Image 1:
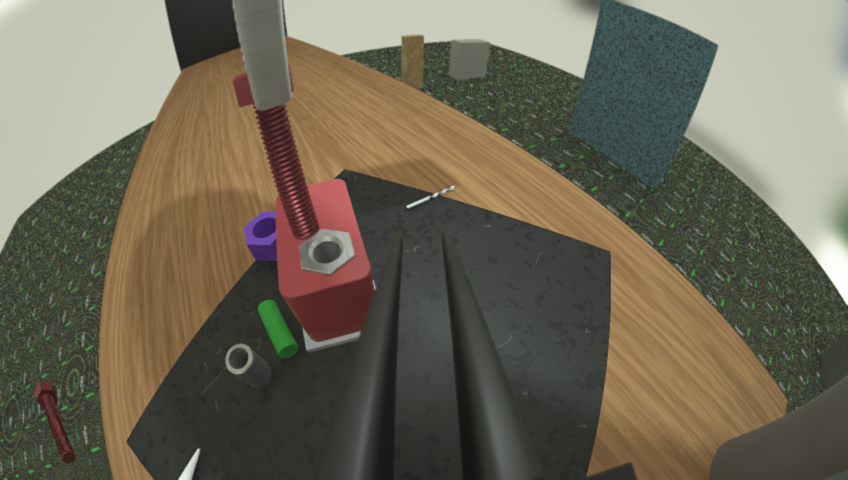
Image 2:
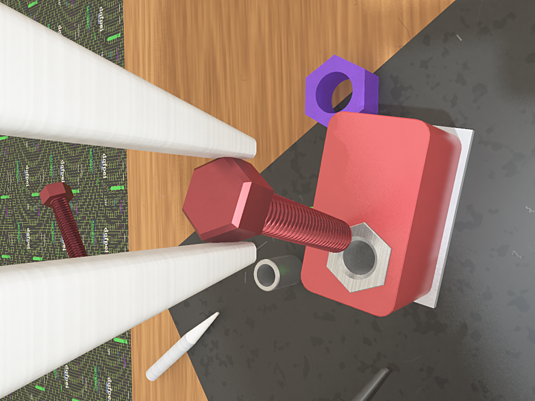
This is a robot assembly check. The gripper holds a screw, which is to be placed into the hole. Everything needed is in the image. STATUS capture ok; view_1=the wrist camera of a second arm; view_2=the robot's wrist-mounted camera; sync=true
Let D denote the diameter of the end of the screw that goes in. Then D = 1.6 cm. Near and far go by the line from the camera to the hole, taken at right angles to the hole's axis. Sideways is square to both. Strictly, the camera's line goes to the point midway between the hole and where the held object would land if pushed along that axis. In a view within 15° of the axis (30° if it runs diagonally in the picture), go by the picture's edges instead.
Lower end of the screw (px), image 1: x=306, y=231
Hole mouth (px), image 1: x=325, y=249
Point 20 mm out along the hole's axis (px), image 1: x=317, y=223
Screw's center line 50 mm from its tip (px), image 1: x=280, y=146
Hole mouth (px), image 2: x=356, y=258
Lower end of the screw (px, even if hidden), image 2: x=337, y=236
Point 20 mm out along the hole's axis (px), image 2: x=337, y=262
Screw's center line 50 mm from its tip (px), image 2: x=279, y=217
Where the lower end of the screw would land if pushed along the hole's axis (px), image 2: x=345, y=235
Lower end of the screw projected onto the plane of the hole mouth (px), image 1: x=310, y=241

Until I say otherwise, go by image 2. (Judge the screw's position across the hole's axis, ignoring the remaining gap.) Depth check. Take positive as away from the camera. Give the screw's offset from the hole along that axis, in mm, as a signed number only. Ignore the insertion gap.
+4

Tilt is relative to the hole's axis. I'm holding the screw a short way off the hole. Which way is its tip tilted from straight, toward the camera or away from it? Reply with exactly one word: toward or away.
away

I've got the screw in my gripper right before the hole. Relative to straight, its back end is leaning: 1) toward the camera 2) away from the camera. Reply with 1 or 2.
1

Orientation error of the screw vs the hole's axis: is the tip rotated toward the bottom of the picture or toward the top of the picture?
Down

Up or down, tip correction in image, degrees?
Up 11°
